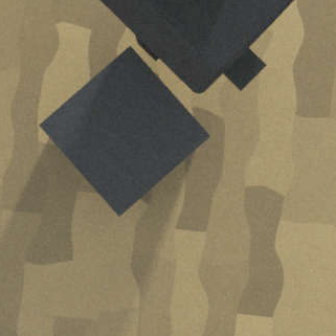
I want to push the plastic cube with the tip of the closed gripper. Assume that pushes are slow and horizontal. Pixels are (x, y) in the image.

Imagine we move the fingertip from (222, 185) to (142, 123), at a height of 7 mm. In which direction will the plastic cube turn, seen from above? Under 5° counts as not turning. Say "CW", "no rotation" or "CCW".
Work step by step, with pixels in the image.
In the image, it goes mostly left.
The center of mass is at (124, 134).
The push's line passes above the center of mass.
Pushing left, above the center of mass, turns it counterclockwise.
Answer: CCW
